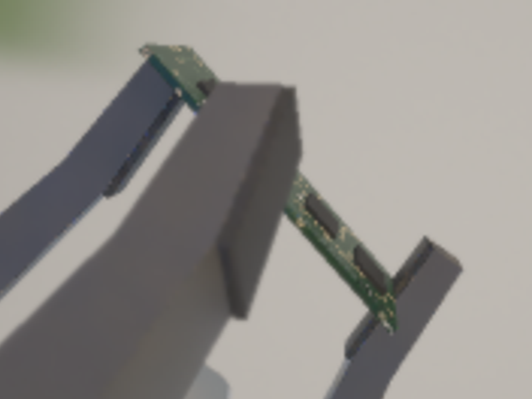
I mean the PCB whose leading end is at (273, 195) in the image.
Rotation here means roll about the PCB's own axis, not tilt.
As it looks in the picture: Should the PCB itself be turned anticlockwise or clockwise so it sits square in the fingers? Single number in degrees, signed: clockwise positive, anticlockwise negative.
-14
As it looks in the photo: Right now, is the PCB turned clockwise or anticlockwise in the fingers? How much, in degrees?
14° clockwise
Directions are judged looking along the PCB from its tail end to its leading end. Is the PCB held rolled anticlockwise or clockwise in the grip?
anticlockwise
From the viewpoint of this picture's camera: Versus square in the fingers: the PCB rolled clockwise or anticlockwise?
clockwise
